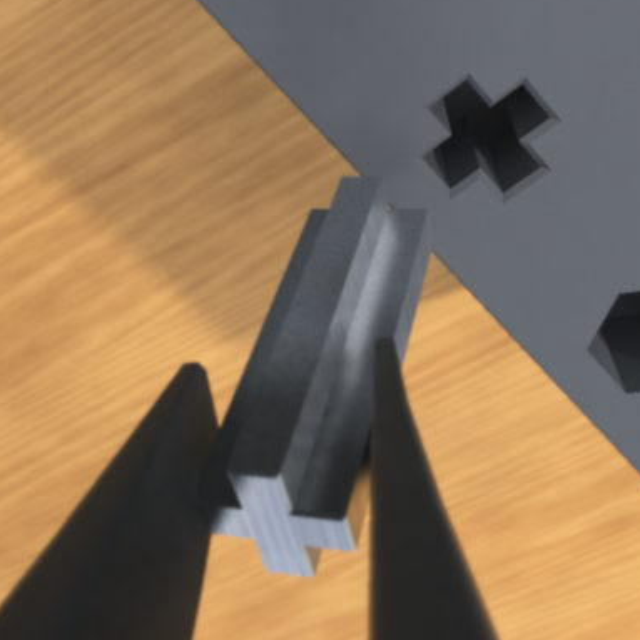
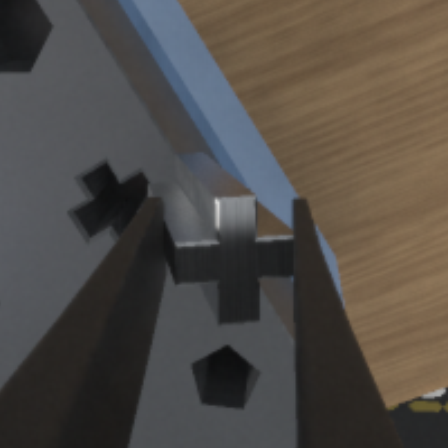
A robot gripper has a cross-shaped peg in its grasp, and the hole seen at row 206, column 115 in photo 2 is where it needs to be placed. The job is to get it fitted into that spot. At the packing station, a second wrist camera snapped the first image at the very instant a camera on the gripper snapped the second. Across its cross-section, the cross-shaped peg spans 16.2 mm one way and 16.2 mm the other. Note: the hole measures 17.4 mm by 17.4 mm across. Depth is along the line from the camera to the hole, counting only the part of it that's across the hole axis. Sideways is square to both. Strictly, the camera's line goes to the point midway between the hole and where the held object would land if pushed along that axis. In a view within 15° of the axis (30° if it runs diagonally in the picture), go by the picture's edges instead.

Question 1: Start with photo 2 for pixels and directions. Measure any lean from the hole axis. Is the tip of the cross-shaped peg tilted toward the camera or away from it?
away
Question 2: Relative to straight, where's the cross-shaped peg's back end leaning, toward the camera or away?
It's leaning toward the camera.
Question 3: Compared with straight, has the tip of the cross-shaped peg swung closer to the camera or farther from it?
farther
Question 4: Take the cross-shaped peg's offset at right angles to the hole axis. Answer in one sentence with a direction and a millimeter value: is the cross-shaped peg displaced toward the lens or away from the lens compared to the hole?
It is displaced 13.2 mm toward the lens.
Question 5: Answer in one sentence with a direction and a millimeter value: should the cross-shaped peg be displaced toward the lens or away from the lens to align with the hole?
It should be displaced 13.2 mm away from the lens.
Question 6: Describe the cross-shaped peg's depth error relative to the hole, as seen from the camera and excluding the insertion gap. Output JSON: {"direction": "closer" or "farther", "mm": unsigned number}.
{"direction": "closer", "mm": 13.2}
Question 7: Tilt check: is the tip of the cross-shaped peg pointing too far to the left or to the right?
left
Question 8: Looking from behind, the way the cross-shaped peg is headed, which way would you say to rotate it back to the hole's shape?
Counterclockwise.
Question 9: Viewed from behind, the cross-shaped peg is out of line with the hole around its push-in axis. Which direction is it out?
Clockwise
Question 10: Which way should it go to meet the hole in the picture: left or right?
Left
